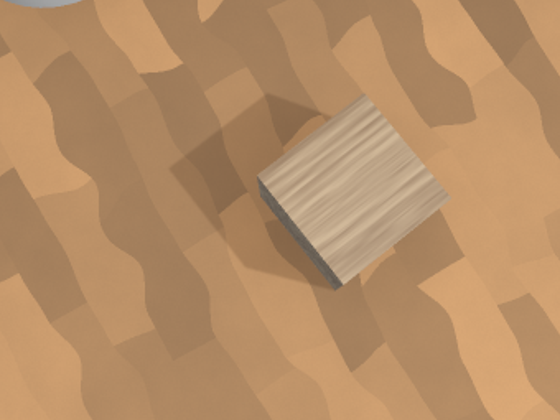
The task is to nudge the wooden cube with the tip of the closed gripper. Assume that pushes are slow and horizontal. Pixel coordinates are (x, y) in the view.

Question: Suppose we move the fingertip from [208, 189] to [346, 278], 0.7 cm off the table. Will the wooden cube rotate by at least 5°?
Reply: Yes

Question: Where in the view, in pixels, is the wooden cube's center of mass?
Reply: [348, 197]

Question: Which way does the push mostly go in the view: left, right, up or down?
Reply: right
